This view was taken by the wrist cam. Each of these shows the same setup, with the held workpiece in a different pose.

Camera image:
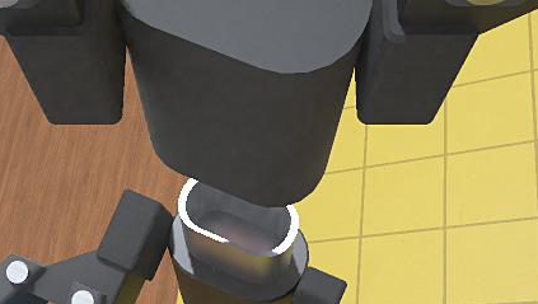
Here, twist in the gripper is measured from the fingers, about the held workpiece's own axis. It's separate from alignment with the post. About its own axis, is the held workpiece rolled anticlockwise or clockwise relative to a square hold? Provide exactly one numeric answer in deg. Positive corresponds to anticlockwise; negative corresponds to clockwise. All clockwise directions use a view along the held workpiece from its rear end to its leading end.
-24.1
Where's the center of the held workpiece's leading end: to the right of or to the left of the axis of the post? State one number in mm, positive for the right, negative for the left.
0.1
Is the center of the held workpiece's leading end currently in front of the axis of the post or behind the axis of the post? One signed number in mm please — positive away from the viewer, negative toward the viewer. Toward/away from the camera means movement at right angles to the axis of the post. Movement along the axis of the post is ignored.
-0.1
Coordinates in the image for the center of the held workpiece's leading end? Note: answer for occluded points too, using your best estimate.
[238, 141]
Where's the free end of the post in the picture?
[238, 213]

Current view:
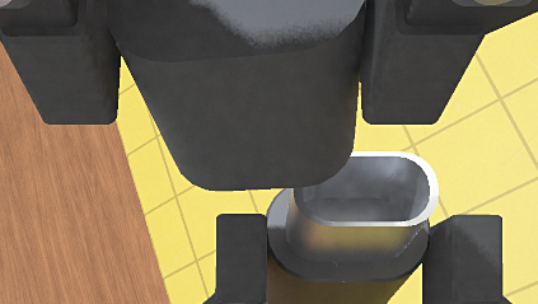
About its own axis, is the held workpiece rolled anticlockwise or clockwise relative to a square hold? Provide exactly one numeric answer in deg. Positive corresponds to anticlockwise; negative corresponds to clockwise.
0.0
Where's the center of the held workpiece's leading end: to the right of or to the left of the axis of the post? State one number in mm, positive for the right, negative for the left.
-17.7
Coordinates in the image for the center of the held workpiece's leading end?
[261, 137]
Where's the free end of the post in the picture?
[365, 188]

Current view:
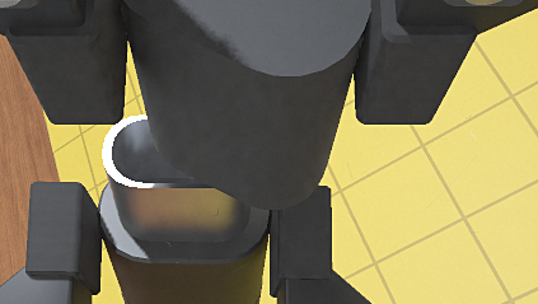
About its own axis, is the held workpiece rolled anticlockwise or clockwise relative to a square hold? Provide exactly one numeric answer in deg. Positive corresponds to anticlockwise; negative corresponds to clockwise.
-28.2
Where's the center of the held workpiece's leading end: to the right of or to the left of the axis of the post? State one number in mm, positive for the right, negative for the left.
9.2
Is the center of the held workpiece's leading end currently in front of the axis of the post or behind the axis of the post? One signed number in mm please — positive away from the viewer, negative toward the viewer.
-0.4
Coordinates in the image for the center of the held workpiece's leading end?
[238, 141]
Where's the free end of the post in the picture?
[179, 150]

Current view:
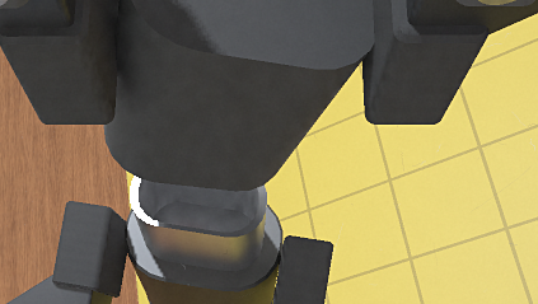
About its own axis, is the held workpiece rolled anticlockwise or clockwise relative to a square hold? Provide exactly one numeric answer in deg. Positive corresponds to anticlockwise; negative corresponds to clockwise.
-0.3
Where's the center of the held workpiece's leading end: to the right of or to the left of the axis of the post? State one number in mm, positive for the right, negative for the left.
0.9
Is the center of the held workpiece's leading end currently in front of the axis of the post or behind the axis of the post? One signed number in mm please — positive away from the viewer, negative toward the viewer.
3.0
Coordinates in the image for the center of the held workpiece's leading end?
[196, 134]
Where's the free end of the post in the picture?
[198, 196]

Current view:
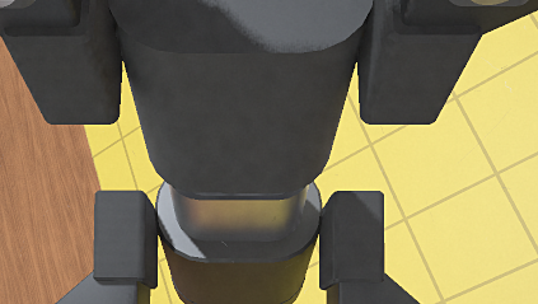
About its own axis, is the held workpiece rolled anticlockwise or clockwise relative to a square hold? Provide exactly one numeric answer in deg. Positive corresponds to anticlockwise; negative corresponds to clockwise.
0.0
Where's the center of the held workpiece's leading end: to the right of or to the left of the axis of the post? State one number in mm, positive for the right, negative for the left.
0.0
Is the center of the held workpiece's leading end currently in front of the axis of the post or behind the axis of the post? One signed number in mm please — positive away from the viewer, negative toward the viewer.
0.0
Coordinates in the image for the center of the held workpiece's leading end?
[238, 141]
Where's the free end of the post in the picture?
[238, 162]

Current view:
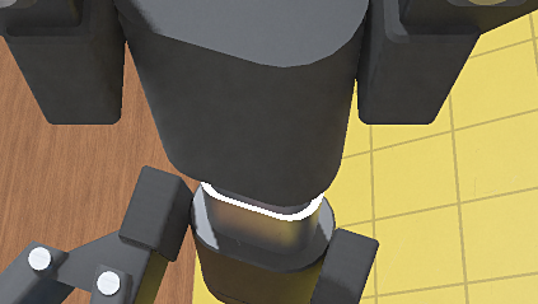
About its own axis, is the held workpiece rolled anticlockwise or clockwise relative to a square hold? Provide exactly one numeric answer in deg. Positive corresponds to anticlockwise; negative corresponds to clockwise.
-21.6
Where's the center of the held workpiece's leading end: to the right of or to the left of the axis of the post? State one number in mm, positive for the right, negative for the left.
-1.7
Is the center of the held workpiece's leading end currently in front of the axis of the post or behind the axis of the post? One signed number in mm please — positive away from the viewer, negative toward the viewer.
-5.6
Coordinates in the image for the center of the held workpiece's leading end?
[251, 143]
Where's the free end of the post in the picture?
[261, 178]
